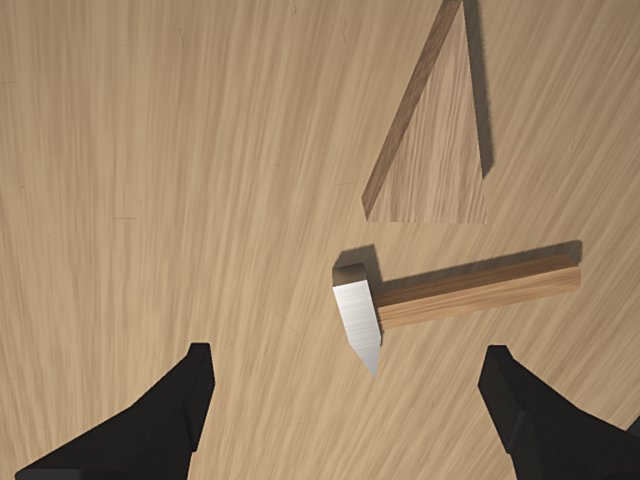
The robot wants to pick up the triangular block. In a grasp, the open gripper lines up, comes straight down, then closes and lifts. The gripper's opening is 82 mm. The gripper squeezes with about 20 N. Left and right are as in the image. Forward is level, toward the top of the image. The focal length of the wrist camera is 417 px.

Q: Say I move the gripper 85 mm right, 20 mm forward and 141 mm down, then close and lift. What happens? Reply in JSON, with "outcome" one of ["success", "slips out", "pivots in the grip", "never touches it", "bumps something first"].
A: {"outcome": "bumps something first"}
